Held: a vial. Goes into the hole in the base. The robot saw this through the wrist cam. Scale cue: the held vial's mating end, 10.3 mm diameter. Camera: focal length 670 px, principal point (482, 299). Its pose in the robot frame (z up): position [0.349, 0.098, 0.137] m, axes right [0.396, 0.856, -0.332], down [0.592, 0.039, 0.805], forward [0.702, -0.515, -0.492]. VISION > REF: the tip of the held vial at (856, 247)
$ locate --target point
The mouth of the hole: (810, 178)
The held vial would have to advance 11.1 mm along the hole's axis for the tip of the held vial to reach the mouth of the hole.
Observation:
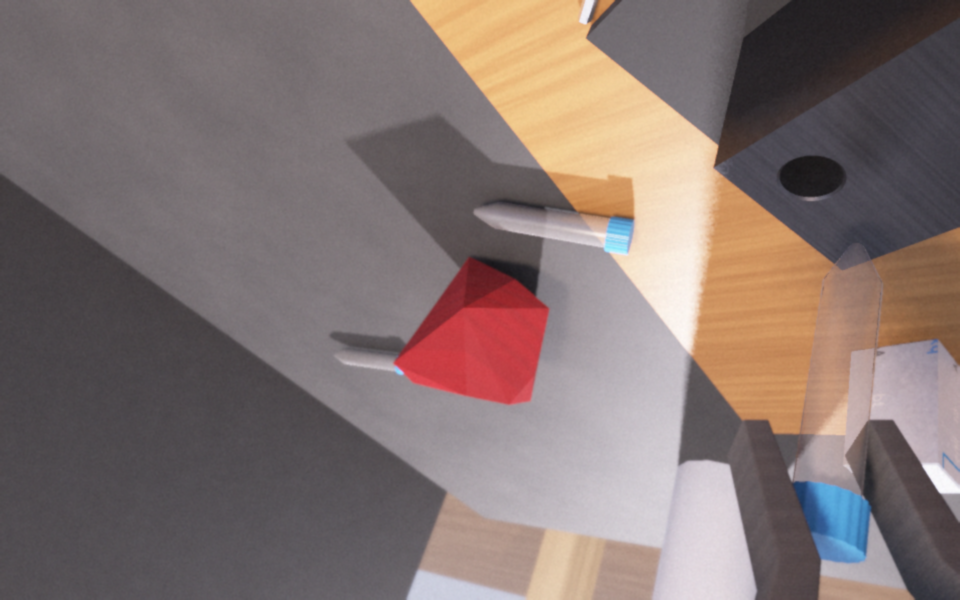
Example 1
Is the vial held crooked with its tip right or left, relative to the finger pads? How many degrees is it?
right, 20.8°
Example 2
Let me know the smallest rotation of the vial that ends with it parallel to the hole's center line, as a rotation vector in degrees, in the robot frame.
[-2, -1, 0]
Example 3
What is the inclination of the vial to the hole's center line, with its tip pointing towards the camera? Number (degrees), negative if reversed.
1.0
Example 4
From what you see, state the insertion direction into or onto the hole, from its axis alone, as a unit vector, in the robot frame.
[0.00, 0.00, -1.00]
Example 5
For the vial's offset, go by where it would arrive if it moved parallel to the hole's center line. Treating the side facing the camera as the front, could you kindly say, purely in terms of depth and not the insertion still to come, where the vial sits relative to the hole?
Behind it
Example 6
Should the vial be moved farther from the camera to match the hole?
No
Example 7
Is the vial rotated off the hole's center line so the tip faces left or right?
right
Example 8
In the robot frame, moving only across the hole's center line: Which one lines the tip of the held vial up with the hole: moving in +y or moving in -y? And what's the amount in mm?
-y, 8.8 mm
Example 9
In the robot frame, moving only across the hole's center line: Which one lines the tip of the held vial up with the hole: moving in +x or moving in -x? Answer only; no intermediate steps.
-x
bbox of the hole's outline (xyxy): [779, 157, 843, 199]
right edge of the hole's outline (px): (843, 179)
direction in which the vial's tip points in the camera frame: [0.36, -0.81, 0.46]
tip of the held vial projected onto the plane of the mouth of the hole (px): (859, 205)
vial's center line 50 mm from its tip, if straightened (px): (838, 483)
